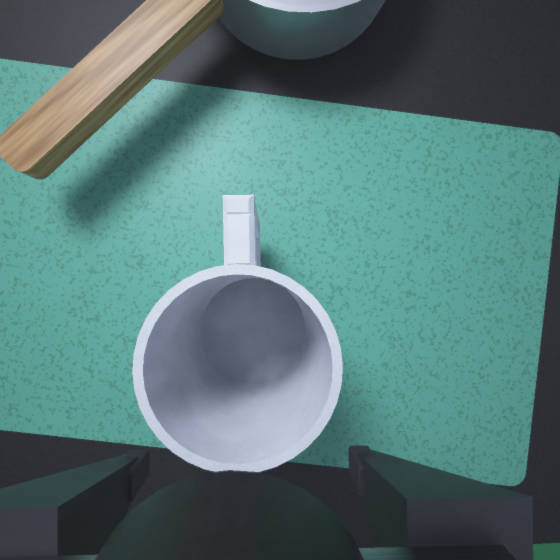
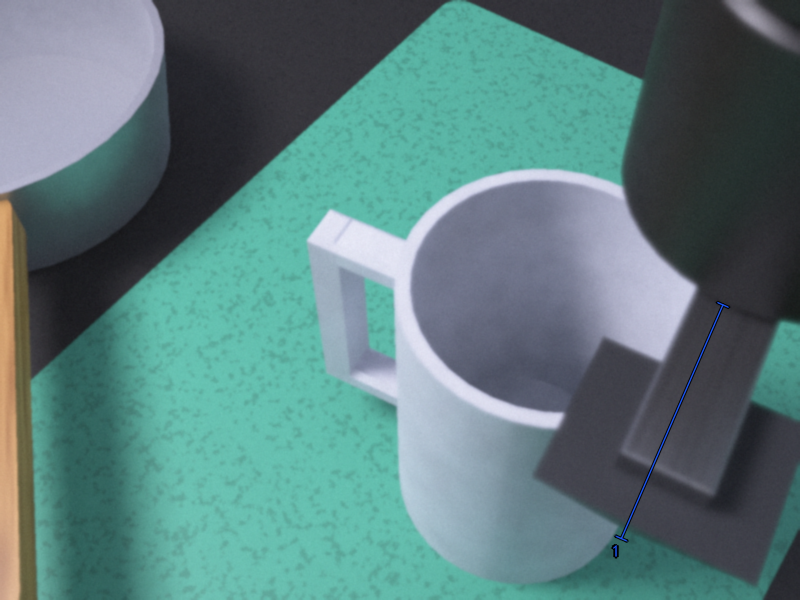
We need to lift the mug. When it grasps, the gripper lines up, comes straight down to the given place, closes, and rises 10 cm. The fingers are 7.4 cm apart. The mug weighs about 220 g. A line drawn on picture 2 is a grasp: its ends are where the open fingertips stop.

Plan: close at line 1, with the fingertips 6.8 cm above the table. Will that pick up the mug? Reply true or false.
false
